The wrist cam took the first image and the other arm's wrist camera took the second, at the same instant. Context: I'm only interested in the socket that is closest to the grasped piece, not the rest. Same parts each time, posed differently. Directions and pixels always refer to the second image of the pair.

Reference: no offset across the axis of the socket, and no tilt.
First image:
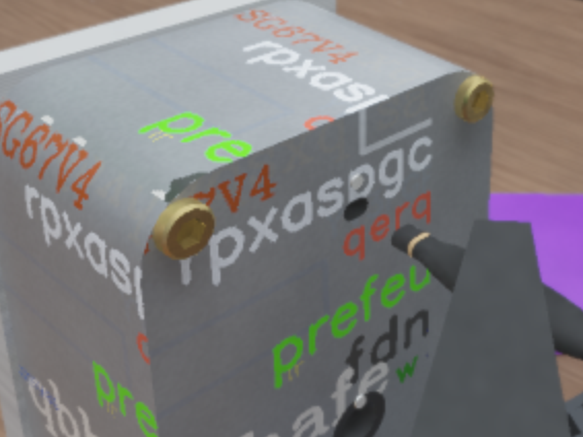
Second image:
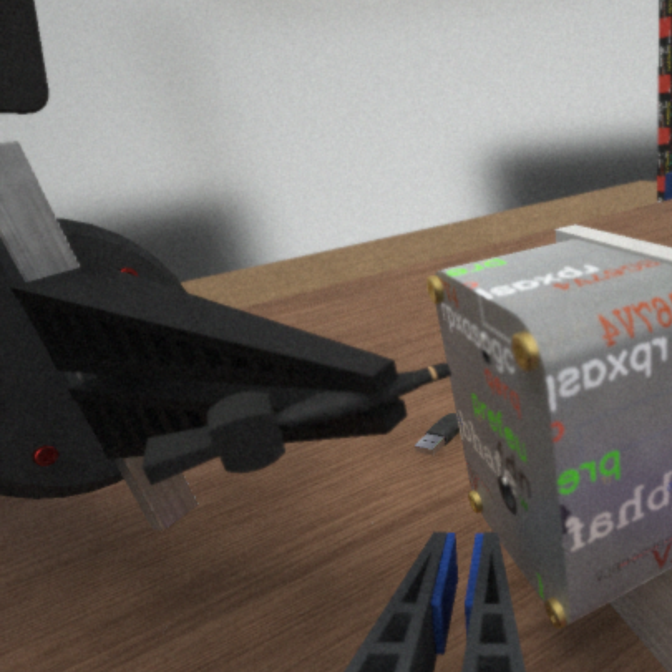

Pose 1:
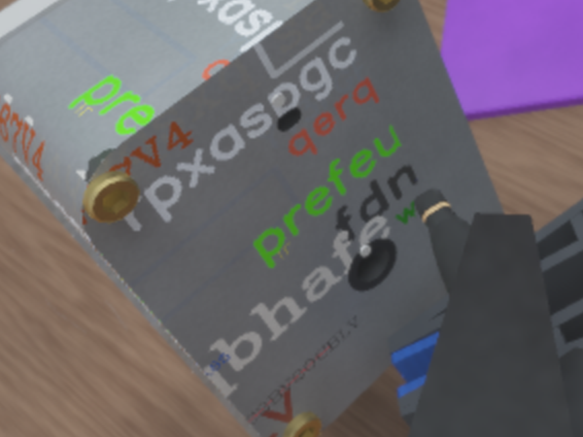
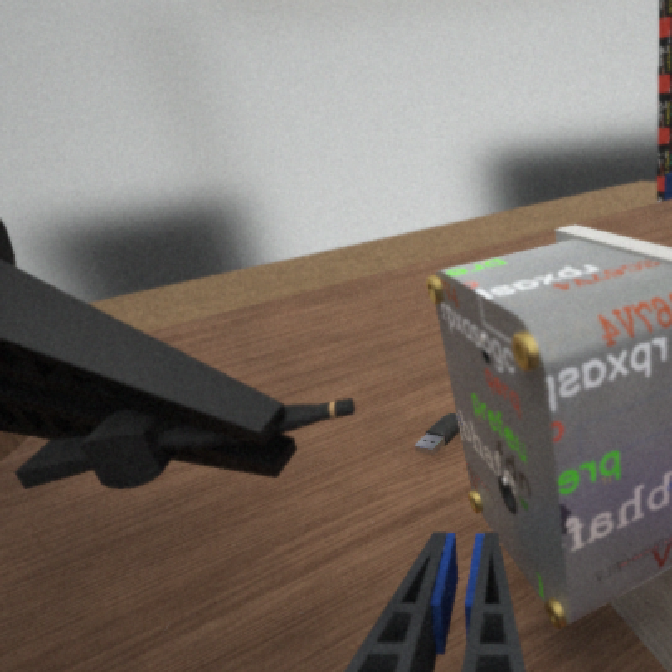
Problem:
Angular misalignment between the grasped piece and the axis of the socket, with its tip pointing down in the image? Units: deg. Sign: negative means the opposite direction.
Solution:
+7.3

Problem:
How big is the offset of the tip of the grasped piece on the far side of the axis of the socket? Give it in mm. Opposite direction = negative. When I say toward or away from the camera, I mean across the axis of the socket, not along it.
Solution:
-2.2

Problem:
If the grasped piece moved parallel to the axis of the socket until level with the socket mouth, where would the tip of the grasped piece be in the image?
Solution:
[491, 362]

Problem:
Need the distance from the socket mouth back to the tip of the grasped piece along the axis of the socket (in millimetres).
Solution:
29.7 mm
